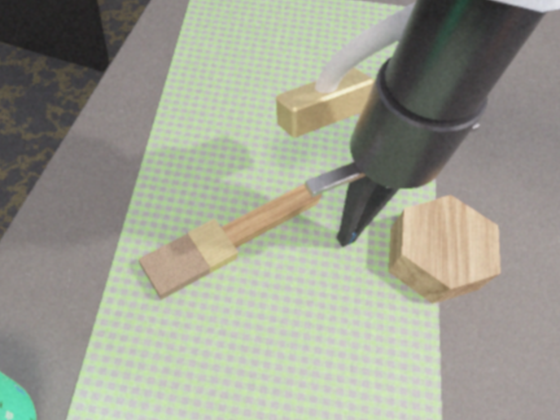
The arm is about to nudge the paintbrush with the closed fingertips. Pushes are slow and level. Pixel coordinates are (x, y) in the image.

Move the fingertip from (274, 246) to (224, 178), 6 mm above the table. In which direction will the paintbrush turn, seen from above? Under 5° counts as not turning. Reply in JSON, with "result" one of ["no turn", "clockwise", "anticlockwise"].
{"result": "anticlockwise"}
